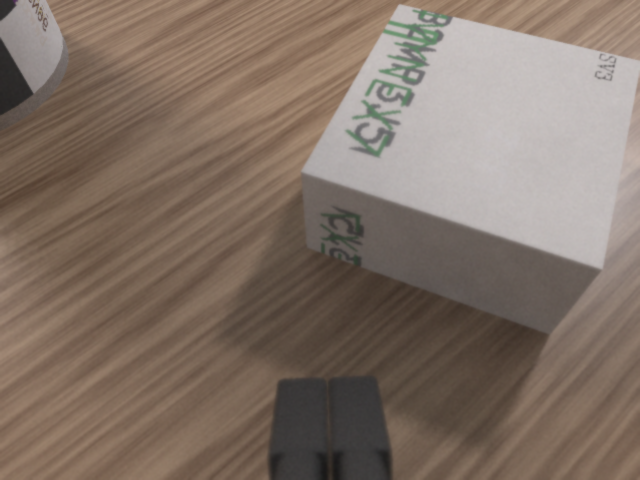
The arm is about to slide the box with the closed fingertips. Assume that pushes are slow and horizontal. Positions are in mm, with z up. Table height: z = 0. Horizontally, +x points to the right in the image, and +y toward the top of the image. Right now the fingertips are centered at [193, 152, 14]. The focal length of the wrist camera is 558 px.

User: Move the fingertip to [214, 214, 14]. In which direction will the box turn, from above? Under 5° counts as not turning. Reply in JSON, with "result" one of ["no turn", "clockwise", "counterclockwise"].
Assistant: {"result": "clockwise"}

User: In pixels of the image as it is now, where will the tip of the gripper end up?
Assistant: [411, 170]

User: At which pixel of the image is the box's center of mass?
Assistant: [469, 157]

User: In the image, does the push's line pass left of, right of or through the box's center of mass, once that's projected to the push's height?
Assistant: Left of it
